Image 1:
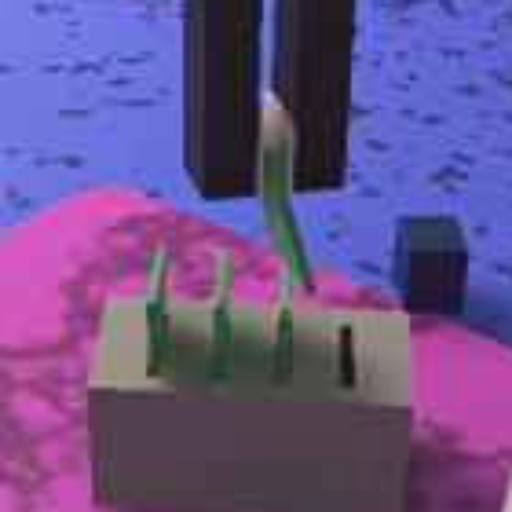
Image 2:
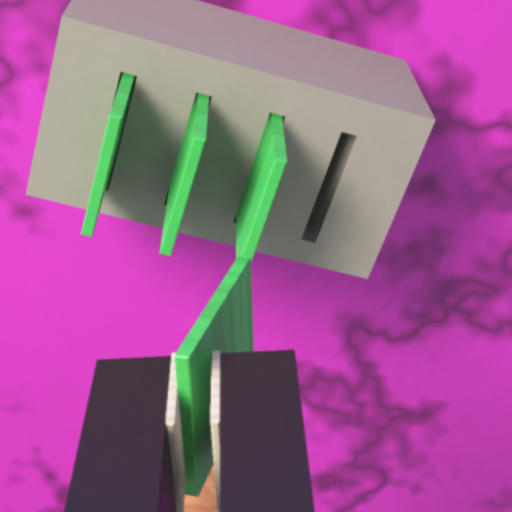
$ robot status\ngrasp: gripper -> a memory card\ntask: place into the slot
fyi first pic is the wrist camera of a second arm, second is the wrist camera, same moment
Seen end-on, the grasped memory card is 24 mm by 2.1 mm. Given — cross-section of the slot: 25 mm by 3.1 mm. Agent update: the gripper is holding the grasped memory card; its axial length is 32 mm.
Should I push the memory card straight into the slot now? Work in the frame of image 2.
No. Swing the memory card's tail end 16° right and 7° to the far side, pivoting on its leading end. Roll it 19° clockwise, as seen from its tail end. Move the memory card 17.3 mm right and 7.5 mm to the near side. Then slide it straight in.
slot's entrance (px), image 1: [346, 355]
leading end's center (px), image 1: [295, 270]
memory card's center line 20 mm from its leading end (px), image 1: [270, 188]
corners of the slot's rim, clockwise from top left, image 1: [340, 324], [353, 325], [354, 388], [340, 387]
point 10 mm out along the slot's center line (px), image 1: [350, 319]
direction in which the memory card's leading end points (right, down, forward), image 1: [0.31, 0.71, 0.63]
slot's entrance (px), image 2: [328, 189]
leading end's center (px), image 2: [247, 317]
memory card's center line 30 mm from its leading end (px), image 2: [190, 420]
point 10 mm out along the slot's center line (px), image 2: [332, 213]
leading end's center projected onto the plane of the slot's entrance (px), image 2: [245, 230]
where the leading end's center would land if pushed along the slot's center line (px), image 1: [288, 386]

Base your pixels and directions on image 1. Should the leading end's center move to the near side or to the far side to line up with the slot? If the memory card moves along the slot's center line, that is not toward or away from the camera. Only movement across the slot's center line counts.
far side

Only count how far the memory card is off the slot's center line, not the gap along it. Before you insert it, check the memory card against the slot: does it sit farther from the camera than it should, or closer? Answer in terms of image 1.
Closer
